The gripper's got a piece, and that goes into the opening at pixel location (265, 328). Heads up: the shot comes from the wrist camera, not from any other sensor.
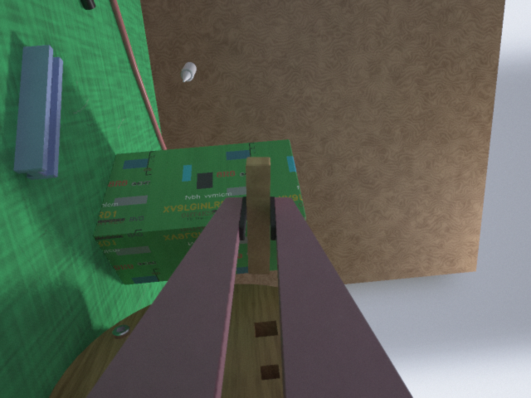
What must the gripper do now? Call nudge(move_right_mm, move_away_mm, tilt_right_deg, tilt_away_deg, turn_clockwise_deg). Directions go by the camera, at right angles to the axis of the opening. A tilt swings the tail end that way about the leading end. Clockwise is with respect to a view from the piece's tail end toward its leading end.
nudge(0.5, -9.9, -4, 6, -4)

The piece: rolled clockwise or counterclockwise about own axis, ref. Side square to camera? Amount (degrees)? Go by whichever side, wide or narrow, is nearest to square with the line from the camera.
1° clockwise

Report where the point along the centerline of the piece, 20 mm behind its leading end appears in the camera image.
(258, 222)

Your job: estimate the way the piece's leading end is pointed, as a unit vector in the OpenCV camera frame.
[0.00, 0.90, 0.43]

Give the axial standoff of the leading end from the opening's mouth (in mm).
20.3

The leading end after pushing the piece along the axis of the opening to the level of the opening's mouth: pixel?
(263, 312)
